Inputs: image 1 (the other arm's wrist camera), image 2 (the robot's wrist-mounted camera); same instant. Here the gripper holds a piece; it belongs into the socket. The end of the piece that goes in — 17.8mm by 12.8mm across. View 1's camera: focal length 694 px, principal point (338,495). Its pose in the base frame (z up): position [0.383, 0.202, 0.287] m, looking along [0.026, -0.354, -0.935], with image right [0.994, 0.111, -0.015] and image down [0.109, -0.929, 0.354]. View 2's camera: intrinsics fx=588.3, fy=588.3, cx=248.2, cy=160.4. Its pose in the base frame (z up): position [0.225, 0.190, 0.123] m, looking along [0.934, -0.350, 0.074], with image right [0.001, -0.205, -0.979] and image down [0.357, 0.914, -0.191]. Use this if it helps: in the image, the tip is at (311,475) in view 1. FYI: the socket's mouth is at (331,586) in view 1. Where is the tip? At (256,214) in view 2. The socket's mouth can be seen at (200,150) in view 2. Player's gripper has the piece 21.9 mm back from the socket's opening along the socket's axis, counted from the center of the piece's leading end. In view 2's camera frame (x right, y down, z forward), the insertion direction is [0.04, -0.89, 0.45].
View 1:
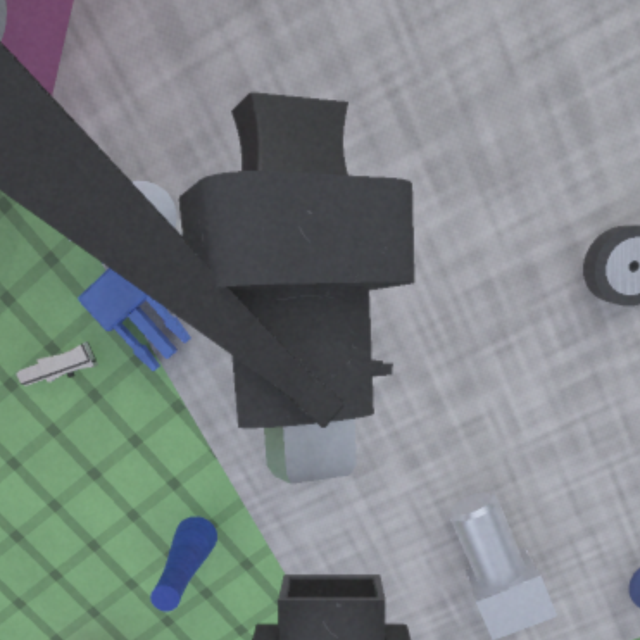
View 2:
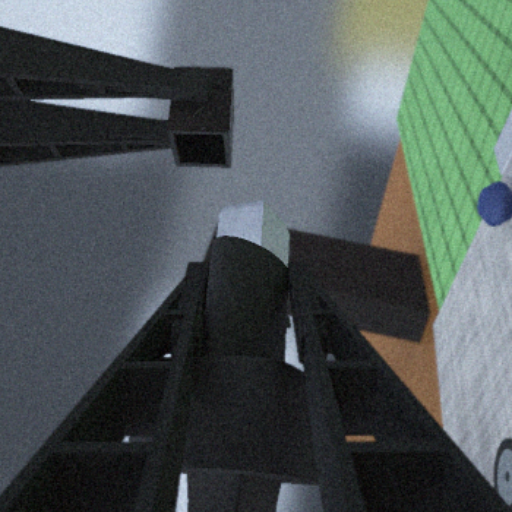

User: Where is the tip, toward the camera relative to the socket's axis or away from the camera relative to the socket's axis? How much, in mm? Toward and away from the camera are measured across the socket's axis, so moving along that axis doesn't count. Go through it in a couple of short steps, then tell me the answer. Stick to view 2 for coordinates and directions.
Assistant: View 2: tip at (256,214), socket at (200,150)
View 1: tip at (311,475), socket at (331,586)
Let g be the gap along the axis, d the offset away from view 2's camera, and s the offset to the right in view 2
s ≈ 16.8 mm
In view 2 it looks 16.3 mm out along the axis: 0.89 g + 0.46 d - 0.03 s = 16.3
In view 1 it looks -4.9 mm across the axis (right is positive): 1.0 d + 0.06 s = -4.9
Solving: g = 21.9 mm, d = -5.9 mm
Answer: Toward, 5.9 mm

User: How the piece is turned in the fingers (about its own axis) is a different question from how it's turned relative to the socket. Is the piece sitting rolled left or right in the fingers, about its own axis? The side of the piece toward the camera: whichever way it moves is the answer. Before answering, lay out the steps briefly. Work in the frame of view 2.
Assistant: Across its tip, its midline runs from (238,217) to (274,212)
Square in the fingers, that would run from (236,213) to (275,216)
So it's rolled about 25° left
Answer: Left

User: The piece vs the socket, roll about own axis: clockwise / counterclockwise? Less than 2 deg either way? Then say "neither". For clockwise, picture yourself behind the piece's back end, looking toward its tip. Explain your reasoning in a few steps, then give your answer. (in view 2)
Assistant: Across its tip, its midline runs from (238,217) to (274,212)
Matched to the socket, that would run from (236,213) to (275,216)
So it's rolled about 26° counterclockwise
Answer: Counterclockwise

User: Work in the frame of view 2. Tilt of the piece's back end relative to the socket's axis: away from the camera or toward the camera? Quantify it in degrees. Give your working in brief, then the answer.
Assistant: If it were straight, the piece would be seen about 68° from end-on
It's seen about 65° from end-on
Its back end leans 68 - 65 = 3° toward the camera, so its tip points away from the camera
Answer: Toward, 3 deg

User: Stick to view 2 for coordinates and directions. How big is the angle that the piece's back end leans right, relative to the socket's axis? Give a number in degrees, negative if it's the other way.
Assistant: -2

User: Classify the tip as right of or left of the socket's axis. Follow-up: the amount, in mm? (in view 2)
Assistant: Right, 16.8 mm

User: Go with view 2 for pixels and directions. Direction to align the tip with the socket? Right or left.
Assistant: Left
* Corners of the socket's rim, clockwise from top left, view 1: (291,576), (372,577), (376,597), (287,597)
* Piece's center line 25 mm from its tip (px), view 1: (305,370)
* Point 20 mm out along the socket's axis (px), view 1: (332,498)
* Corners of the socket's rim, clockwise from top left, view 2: (174,134), (222,135), (225,165), (181,163)
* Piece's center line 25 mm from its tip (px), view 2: (249,304)
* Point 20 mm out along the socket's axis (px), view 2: (195,212)
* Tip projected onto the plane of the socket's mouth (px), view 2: (258,144)
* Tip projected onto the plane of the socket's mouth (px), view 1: (311,564)
